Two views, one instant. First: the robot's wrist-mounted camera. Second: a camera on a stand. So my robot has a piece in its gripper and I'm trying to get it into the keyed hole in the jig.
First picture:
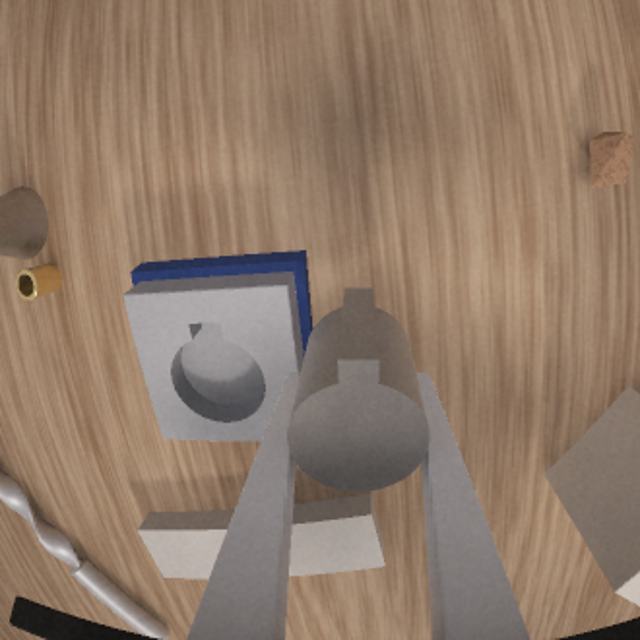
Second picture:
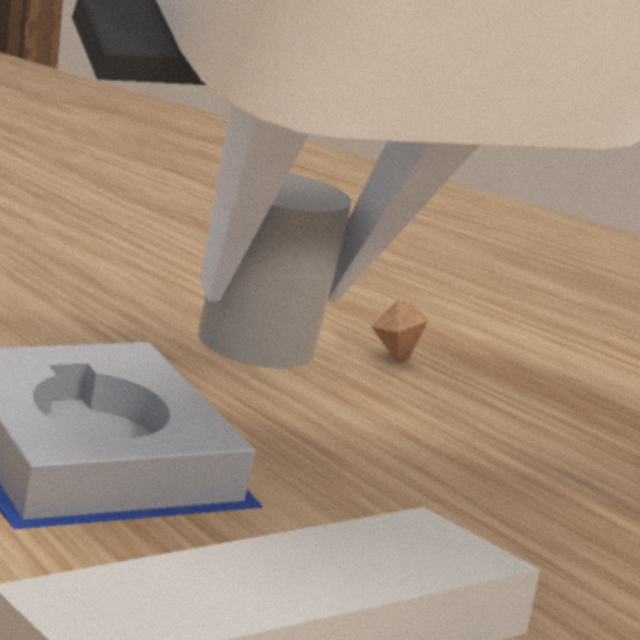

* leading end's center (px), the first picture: [358, 352]
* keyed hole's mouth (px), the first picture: [216, 382]
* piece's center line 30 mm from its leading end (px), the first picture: [358, 425]
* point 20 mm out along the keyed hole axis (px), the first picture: [195, 422]
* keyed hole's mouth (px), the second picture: [101, 403]
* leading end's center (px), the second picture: [255, 342]
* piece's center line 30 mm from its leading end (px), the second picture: [284, 213]
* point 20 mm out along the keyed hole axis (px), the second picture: [116, 314]
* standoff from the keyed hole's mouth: 7.0 mm
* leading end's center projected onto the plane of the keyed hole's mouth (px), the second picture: [249, 370]
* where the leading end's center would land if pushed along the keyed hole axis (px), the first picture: [358, 340]
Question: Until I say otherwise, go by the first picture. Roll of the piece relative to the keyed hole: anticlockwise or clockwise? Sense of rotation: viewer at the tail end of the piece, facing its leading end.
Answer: clockwise
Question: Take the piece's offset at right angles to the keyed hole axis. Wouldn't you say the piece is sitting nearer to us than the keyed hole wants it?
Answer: Yes
